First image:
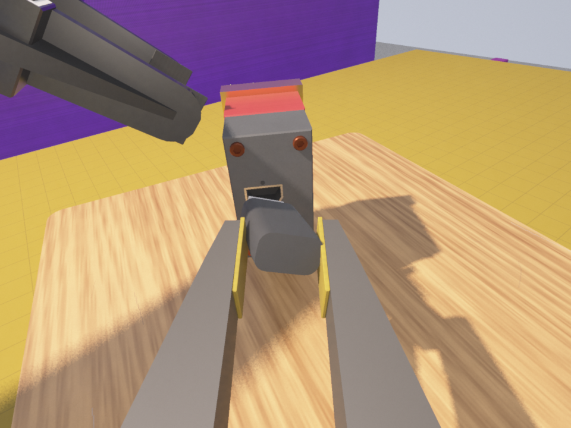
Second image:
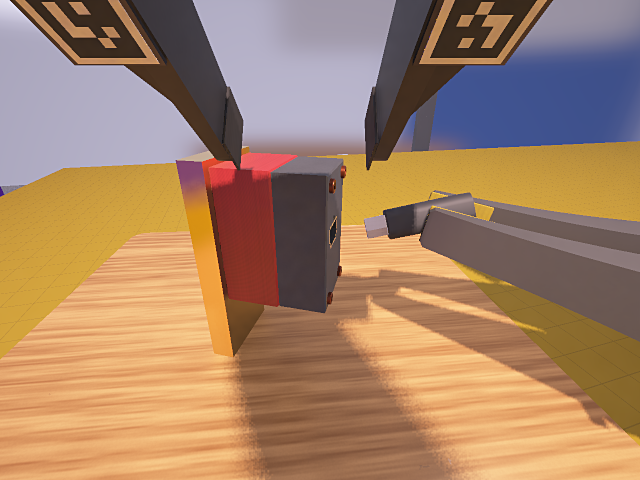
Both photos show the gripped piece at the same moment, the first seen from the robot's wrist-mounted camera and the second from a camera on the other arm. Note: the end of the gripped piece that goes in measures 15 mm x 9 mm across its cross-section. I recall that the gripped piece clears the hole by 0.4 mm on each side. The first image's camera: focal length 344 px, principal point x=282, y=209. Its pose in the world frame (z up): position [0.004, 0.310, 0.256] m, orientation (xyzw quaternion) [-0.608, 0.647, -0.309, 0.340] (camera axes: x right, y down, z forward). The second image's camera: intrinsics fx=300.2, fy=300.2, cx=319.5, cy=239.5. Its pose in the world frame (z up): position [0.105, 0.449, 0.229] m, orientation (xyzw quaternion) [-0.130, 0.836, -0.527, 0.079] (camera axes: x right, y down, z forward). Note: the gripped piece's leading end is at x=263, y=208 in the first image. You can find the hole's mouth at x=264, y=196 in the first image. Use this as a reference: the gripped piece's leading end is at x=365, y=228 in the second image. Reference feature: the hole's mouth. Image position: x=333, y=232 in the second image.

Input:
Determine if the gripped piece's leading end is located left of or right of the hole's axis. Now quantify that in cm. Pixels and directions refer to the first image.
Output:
left, 0.07 cm
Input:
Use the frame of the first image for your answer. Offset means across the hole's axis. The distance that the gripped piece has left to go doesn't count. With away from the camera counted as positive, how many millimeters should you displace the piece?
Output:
4.0 mm
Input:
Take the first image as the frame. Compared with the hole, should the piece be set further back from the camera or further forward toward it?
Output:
Further back
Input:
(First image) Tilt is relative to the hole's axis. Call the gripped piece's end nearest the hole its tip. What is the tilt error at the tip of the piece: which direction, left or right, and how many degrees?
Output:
Left, 9°
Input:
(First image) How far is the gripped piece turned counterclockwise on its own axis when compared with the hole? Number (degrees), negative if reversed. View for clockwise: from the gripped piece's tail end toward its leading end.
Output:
-20
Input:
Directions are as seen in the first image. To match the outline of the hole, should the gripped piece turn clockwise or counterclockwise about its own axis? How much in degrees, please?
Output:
counterclockwise, 20 deg
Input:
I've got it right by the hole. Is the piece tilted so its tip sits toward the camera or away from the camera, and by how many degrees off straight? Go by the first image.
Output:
Tip away from the camera, 16°
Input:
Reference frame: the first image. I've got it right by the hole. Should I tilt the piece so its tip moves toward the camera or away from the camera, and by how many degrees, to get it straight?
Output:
Tip toward the camera, 16°
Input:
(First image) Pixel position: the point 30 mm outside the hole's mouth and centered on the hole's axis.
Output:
x=267, y=237
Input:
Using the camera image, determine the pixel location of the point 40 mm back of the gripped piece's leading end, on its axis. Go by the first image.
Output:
x=286, y=248
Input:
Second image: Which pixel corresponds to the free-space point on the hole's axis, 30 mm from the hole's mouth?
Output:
x=396, y=239
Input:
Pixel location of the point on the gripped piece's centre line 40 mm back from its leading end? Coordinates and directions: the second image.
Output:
x=455, y=210
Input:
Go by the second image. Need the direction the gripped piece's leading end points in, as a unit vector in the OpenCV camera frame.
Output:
[-0.96, 0.20, 0.18]
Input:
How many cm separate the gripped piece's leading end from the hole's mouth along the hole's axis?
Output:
1.55 cm
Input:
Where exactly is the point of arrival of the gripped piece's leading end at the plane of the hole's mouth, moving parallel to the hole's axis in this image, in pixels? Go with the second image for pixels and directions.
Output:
x=333, y=225
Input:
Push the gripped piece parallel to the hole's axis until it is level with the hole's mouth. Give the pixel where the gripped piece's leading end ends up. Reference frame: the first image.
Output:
x=262, y=189
